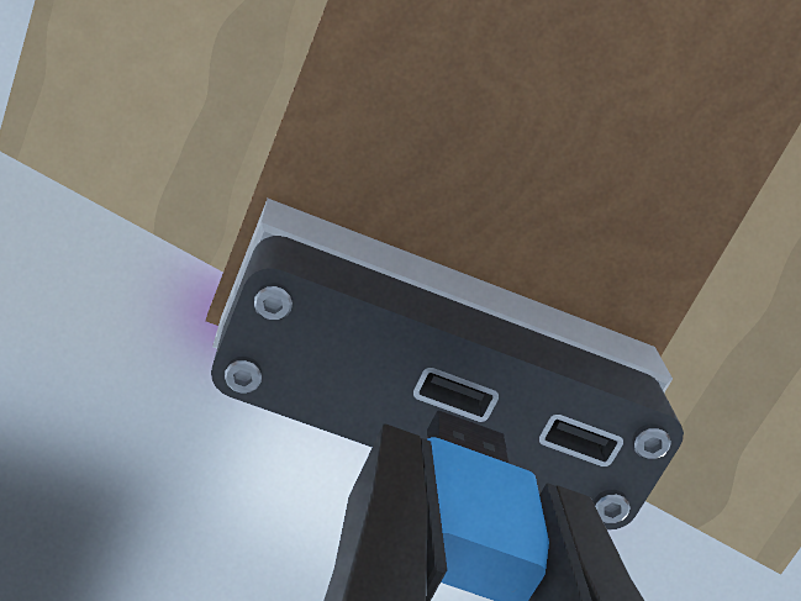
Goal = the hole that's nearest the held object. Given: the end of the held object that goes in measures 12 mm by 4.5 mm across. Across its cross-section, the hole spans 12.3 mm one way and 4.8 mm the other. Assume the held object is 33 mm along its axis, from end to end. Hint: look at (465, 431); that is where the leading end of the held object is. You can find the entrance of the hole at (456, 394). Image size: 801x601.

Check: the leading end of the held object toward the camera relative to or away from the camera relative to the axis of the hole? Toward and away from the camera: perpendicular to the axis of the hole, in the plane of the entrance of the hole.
away
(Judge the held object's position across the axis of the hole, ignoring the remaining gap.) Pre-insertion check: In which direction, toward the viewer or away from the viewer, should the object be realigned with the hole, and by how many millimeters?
Toward the viewer, 1.1 mm
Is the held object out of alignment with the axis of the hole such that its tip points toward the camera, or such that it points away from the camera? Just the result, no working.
toward
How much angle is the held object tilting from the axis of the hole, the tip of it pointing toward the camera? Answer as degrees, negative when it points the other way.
2
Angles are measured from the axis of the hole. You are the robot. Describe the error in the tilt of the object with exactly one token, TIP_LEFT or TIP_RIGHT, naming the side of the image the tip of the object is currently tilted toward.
TIP_RIGHT
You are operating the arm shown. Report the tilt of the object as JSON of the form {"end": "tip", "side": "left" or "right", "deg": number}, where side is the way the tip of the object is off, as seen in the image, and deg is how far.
{"end": "tip", "side": "right", "deg": 2}
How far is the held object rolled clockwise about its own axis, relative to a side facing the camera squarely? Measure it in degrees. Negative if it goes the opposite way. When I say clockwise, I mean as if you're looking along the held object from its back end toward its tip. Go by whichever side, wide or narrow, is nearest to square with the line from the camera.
30
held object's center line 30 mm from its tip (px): (479, 554)
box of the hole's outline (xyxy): [417, 371, 494, 417]
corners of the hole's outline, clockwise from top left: (429, 371), (494, 395), (482, 417), (417, 394)
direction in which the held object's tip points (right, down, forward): [0.04, -0.45, 0.89]
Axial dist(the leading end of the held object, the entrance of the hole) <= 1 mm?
no
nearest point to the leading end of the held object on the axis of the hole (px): (461, 426)
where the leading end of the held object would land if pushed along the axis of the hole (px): (460, 399)
